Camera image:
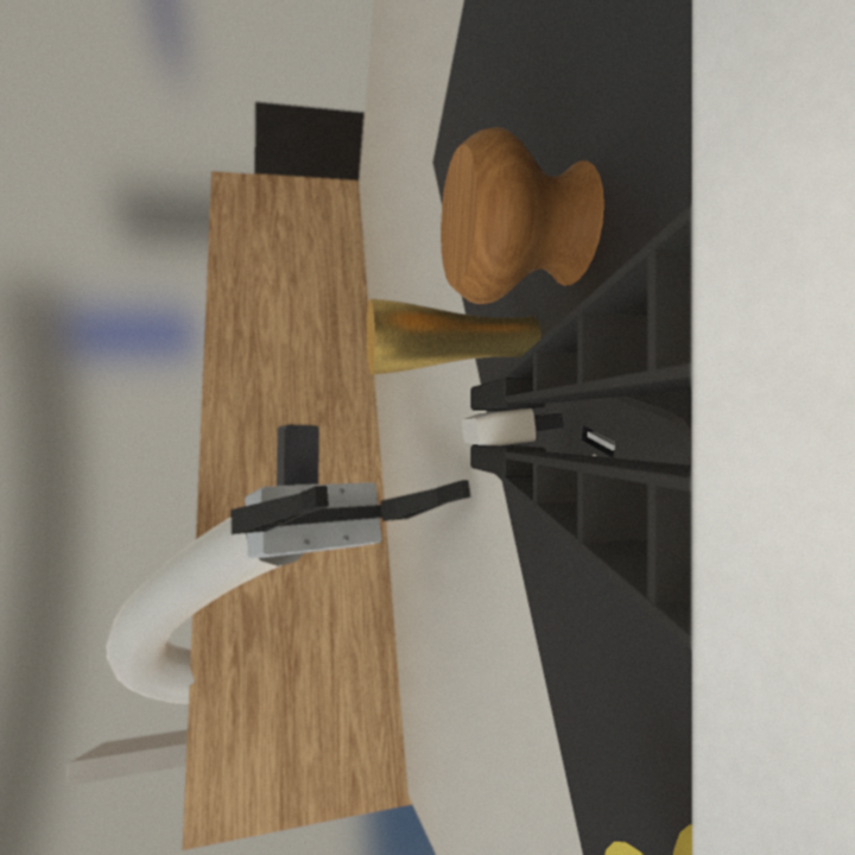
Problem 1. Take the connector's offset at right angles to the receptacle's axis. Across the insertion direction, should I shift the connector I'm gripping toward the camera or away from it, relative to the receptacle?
I should shift it toward the camera.

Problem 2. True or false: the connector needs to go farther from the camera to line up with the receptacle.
False

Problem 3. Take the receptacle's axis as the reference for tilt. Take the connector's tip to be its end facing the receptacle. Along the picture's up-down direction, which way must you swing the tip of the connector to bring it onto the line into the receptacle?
Downward

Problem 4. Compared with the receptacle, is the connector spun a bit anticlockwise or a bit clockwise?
anticlockwise

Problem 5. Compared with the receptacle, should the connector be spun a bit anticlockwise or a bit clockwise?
clockwise

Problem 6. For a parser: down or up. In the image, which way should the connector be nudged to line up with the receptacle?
down

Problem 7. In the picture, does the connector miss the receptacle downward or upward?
It misses upward in the picture.

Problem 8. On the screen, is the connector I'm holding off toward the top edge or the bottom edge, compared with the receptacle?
top
